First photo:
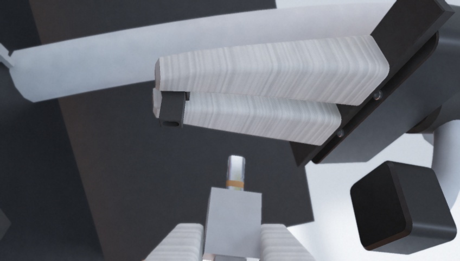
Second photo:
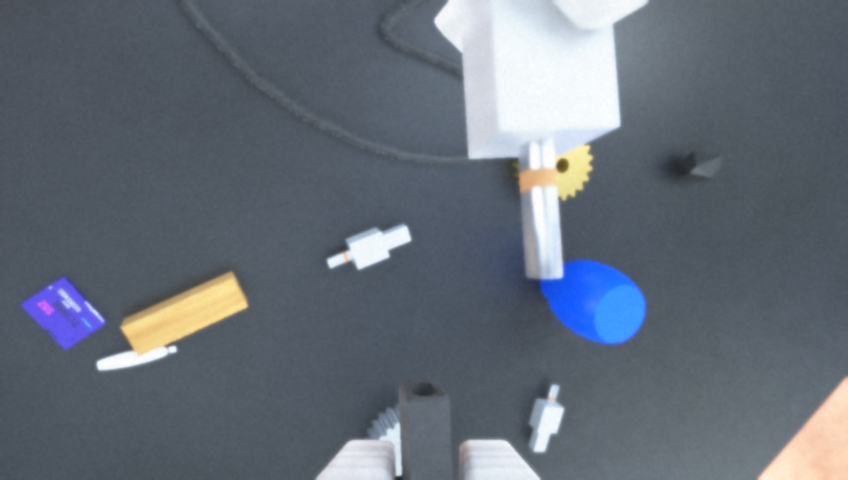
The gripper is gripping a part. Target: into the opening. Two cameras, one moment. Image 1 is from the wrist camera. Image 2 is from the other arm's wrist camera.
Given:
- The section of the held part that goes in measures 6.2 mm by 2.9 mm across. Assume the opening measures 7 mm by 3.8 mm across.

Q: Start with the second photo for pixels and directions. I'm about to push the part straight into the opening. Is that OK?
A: Not yet. Swing the part's tail end 3.6° towards the camera, pivoting on its tip. Roll it 5.6° counterclockwise, as seen from its tail end. Move the part 16 mm left and 24 mm away from the camera. Then slide it straight in.

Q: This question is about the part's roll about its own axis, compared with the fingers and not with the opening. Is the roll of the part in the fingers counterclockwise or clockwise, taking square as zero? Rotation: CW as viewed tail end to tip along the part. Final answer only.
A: Clockwise
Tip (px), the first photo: [236, 157]
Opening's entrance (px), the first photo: [170, 123]
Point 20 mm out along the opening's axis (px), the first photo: [164, 167]
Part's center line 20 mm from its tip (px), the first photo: [232, 211]
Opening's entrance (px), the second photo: [422, 388]
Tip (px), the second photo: [544, 277]
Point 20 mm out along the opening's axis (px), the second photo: [417, 260]
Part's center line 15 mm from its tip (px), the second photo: [535, 141]
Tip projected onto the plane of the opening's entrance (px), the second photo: [549, 454]
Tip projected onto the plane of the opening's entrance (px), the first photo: [236, 114]

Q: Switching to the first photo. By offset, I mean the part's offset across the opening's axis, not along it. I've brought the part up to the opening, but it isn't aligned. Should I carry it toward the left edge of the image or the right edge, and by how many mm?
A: The left edge, 27 mm

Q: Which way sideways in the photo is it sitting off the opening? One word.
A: right

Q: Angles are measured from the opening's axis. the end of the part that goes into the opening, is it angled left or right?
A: right

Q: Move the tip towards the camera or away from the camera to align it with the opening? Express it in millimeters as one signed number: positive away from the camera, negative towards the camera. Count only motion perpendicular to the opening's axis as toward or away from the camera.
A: +11

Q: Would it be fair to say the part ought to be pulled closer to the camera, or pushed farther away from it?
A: pushed
